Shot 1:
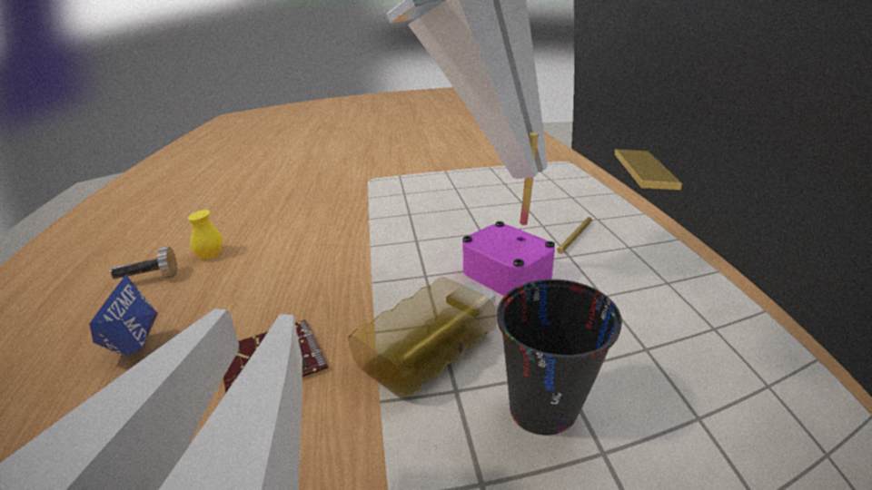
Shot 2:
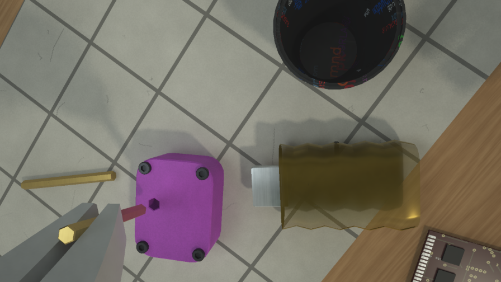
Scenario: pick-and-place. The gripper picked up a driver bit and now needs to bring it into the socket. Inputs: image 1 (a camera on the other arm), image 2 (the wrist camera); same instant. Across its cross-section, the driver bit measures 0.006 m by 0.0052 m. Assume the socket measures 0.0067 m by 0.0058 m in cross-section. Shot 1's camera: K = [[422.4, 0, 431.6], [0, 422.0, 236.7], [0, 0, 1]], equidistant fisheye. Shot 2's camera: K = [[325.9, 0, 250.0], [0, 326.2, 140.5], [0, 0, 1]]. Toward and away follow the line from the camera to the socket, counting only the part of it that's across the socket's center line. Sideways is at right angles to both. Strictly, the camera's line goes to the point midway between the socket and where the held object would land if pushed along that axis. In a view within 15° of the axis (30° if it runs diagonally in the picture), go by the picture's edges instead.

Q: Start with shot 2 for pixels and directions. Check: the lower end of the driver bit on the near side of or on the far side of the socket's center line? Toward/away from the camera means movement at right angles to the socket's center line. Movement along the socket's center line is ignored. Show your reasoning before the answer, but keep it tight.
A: Shot 2: tip at x=141, y=209, socket at x=153, y=204
Shot 1: tip at x=523, y=223, socket at x=521, y=238
Let g be the gap along the axis, d the offset away from shot 2's camera, and s the offset downward in shot 2
s ≈ -0.8 mm
In shot 2 it looks 6.5 mm out along the axis: 0.5 g + 0.86 d = 6.5
In shot 1 it looks 9.9 mm out along the axis: 0.89 g + 0.46 d + 0.02 s = 9.9
Solving: g = 10.3 mm, d = 1.5 mm
So: Far side
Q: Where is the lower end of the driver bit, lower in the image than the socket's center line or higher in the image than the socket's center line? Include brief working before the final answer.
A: Tip at x=141, y=209, socket at x=153, y=204
Gap along the axis ≈ 10.4 mm
Pushed straight in, it lands at x=150, y=204
Its miss has a component of 1.6 px toward the top of the picture
Scale that way ≈ 1.89 px/mm
Offset = 1.6 / 1.89 = 0.8 mm
So: Higher
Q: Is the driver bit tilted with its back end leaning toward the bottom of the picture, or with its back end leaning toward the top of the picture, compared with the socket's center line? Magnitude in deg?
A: Up, 4°
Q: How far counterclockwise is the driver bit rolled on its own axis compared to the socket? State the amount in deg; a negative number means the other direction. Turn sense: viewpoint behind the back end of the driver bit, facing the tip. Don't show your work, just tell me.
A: -2
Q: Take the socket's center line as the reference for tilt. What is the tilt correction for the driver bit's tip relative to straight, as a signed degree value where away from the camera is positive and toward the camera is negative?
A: -12°
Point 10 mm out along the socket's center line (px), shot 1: x=522, y=224
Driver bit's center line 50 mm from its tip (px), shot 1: x=531, y=155
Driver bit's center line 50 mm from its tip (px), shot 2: x=89, y=227
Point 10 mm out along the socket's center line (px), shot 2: x=144, y=209
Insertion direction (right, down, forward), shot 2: [0.17, -0.09, 0.98]
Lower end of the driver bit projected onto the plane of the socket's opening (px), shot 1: x=523, y=237
